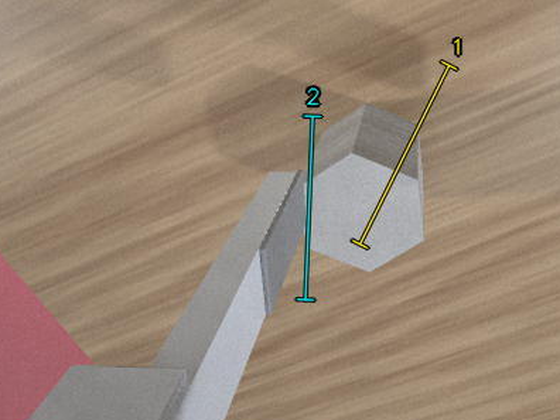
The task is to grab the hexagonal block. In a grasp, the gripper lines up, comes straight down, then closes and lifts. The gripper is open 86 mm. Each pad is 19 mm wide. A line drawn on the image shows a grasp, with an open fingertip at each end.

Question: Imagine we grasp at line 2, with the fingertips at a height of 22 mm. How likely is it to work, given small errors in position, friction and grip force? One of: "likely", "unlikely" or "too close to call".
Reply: unlikely
